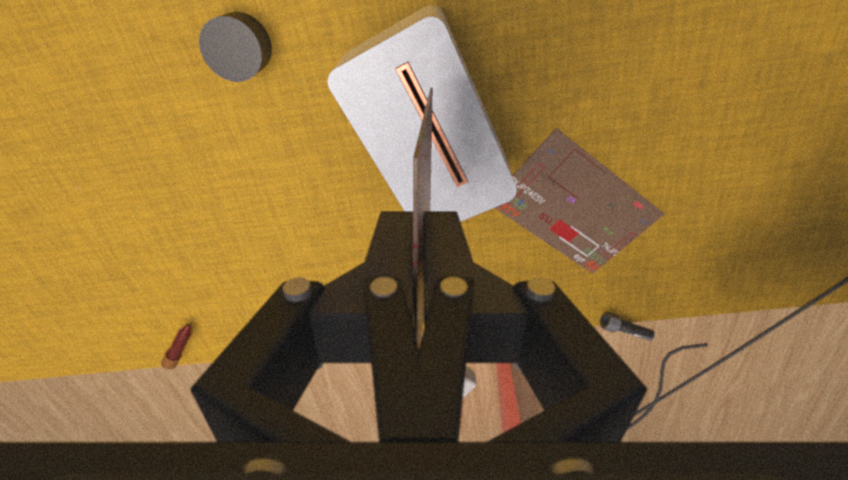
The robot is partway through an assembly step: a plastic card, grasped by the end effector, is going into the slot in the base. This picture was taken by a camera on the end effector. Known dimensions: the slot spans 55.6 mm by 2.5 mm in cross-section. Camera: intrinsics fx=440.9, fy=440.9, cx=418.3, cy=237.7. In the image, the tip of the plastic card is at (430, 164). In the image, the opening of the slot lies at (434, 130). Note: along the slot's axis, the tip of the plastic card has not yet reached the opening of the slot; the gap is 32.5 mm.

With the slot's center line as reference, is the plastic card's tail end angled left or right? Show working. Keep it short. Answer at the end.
Leading end at (430, 164)
50 mm back along its center line: (423, 219)
If it were straight, that would be at (429, 241)
The difference has a component of 5.6 px left
At about 3.71 px/mm, that's 5.6 / 3.71 = 1.5 mm
Its tail end leans asin(1.5 / 50) = 2° that way, so its leading end points right
=> left
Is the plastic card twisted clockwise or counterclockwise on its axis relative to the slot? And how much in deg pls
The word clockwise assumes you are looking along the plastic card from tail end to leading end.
clockwise, 27 degrees
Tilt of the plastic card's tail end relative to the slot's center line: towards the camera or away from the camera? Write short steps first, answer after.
If it were straight, the plastic card would be seen about 24° from end-on
It's seen about 17° from end-on
Its tail end leans 24 - 17 = 7° towards the camera, so its leading end points away from the camera
=> towards
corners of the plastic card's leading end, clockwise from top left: (430, 91), (432, 91), (430, 227), (427, 227)
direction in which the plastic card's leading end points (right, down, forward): [0.06, -0.44, 0.90]
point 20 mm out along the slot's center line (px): (434, 148)
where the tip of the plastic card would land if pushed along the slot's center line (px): (430, 132)
